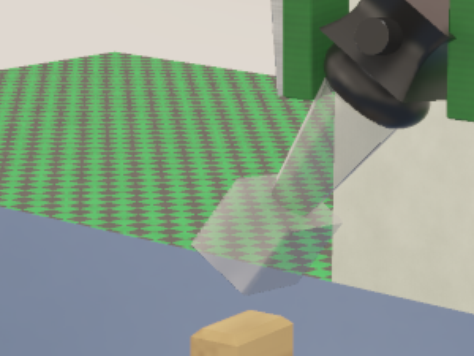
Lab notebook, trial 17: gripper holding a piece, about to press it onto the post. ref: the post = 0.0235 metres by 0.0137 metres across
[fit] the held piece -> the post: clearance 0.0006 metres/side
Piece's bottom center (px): (244, 264)
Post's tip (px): (242, 322)
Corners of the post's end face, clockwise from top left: (202, 327), (249, 309), (282, 316), (235, 334)
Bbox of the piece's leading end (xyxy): [188, 234, 298, 296]
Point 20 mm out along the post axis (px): (242, 241)
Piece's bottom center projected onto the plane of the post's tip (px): (244, 319)
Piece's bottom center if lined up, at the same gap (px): (242, 266)

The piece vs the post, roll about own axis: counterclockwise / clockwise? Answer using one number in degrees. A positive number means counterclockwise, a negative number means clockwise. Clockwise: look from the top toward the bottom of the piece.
5

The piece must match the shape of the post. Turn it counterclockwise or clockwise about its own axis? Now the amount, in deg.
Clockwise, 5 deg

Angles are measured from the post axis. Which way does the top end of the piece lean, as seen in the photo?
Right

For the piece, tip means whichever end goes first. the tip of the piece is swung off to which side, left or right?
left

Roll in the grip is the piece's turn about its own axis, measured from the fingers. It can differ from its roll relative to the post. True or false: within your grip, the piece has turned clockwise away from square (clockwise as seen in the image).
False

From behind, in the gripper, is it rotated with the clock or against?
against

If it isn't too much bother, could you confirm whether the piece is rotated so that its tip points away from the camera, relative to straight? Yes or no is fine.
Yes

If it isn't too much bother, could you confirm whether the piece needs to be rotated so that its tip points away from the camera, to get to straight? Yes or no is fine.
No
